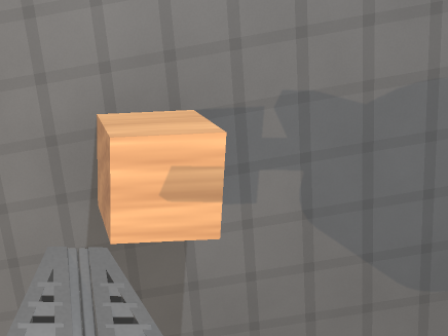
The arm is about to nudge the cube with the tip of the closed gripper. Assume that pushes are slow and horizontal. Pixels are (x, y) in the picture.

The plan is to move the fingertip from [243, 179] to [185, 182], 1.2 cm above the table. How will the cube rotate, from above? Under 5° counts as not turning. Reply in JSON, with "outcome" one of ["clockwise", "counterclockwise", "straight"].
{"outcome": "clockwise"}
